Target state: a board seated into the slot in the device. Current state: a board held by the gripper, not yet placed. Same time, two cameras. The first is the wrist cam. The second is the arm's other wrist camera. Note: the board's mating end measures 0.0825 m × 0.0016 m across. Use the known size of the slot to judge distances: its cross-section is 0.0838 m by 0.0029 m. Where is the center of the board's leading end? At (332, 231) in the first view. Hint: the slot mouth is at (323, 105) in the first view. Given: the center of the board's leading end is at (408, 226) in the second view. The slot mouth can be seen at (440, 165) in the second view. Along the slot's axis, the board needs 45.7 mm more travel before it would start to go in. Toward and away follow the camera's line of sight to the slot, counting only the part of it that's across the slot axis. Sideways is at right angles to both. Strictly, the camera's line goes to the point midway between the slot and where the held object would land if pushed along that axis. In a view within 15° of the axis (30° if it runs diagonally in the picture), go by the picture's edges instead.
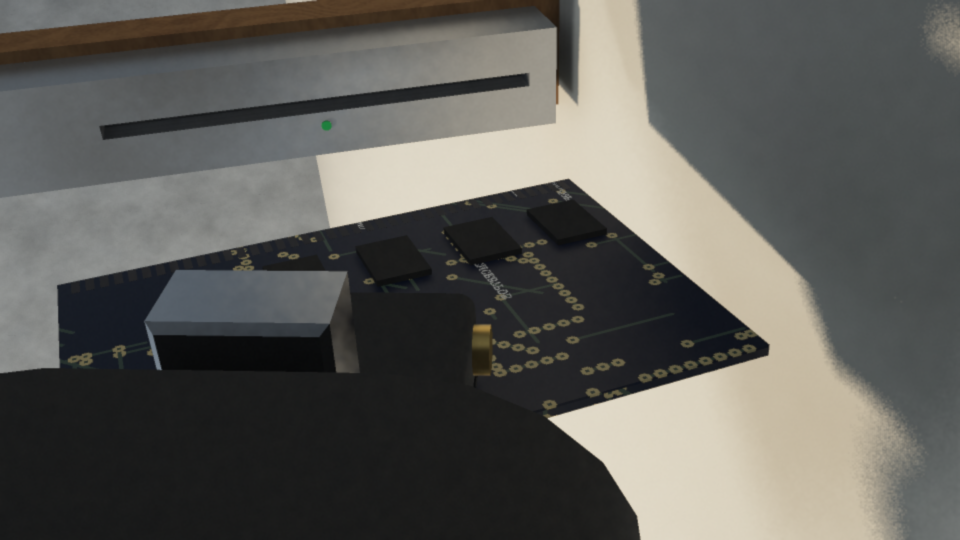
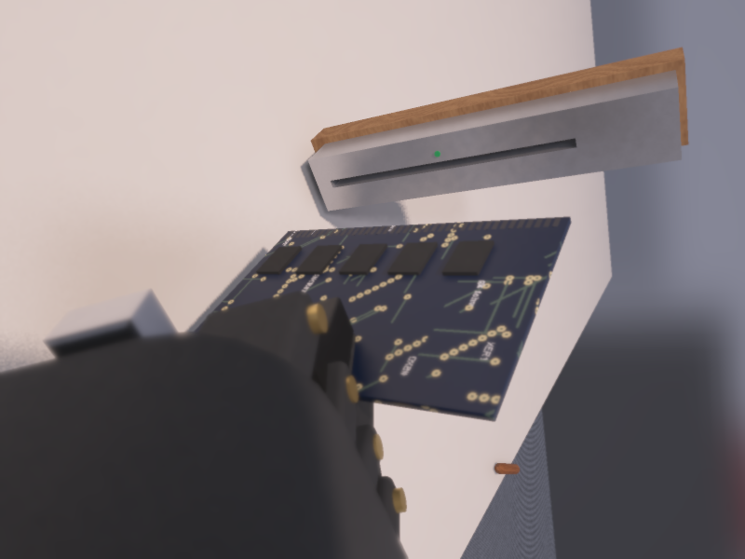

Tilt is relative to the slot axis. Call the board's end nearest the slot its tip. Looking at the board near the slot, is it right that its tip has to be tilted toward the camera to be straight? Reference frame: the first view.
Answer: Yes

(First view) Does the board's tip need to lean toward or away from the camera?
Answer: It needs to lean toward the camera.

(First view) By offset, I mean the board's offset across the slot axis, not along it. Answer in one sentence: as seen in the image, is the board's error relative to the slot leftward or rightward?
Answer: Its error is leftward.

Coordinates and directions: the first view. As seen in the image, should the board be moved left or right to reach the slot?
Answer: Right

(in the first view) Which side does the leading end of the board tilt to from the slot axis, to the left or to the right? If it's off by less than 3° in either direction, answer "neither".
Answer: Left

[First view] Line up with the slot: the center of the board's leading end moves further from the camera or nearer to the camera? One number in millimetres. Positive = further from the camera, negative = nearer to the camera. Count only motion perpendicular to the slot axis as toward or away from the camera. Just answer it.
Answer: -2
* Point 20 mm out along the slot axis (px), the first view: (336, 146)
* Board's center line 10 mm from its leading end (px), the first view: (348, 258)
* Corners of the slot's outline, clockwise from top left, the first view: (103, 125), (525, 73), (526, 86), (106, 139)
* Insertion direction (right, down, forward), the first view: [-0.24, -0.51, 0.82]
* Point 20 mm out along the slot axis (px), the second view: (423, 193)
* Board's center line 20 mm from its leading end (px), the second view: (375, 273)
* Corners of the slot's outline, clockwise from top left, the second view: (331, 180), (572, 138), (574, 147), (334, 187)
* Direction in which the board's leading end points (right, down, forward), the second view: [0.45, -0.63, 0.64]
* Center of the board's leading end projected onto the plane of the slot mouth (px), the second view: (450, 155)
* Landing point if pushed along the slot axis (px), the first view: (304, 121)

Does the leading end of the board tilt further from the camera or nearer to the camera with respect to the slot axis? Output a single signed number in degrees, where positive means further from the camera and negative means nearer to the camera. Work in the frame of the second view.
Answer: -7.2

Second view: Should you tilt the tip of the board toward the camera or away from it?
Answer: away
